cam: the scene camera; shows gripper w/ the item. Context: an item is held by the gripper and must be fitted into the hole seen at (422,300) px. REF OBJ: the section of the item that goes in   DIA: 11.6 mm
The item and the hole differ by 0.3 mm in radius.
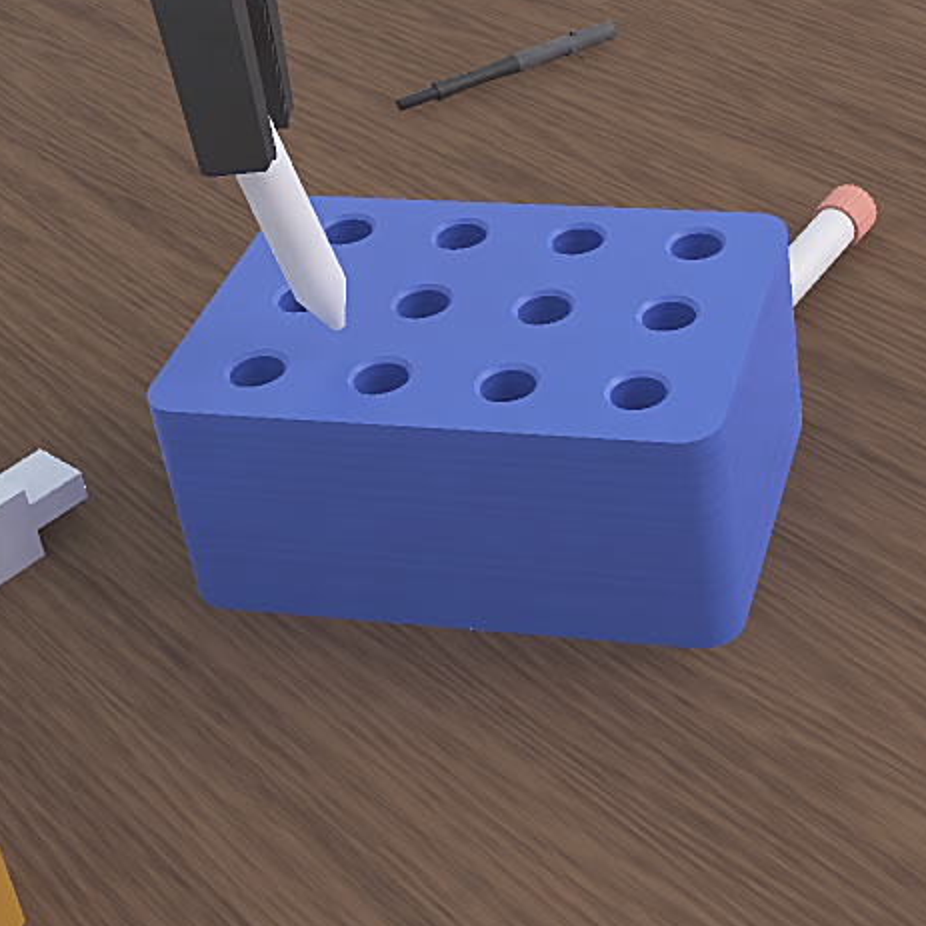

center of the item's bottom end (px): (339, 326)
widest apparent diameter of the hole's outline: 54 px
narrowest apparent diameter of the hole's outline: 28 px
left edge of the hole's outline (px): (395, 306)
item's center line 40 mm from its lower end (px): (266, 175)
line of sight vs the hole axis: 58°
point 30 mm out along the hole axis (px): (401, 187)
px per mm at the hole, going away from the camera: 2.4
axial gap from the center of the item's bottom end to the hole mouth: 5.4 mm
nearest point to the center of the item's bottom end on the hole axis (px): (418, 280)
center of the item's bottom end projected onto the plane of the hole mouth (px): (343, 346)
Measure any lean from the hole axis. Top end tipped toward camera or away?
away
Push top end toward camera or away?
toward
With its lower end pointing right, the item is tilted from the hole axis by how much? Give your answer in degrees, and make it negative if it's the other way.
12
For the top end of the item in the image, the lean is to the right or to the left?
left
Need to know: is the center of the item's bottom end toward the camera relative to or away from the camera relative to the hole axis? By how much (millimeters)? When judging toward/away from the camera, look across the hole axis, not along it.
toward, 12.3 mm
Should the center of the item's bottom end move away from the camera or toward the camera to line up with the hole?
away
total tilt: 13°
